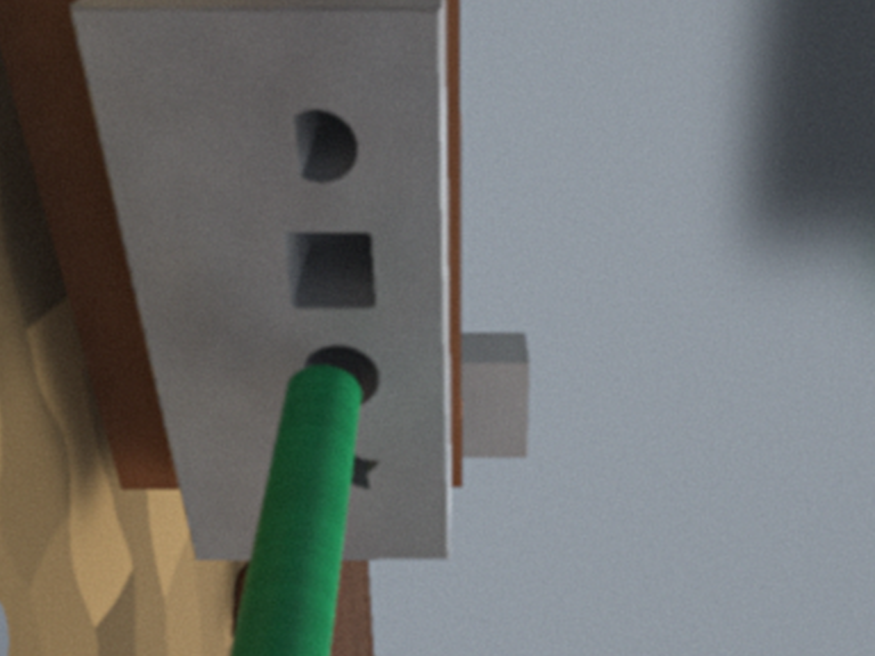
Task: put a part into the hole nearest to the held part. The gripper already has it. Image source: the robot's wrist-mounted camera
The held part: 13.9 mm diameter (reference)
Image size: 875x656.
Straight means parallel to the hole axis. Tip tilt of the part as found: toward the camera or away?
As found, the tip is tilted 7° toward the camera.
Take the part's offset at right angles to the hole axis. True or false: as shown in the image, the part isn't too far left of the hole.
False
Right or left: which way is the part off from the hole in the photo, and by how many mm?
Left, 2.5 mm
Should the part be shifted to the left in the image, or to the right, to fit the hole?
It should be shifted to the right.
